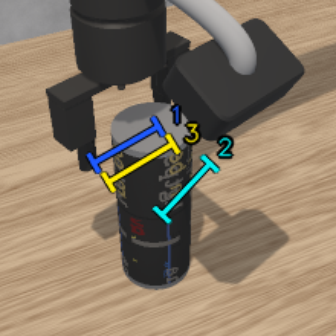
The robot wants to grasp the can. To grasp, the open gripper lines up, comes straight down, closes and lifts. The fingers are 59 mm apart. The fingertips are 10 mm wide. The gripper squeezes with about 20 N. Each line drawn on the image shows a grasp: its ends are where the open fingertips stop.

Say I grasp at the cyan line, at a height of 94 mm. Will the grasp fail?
Yes.
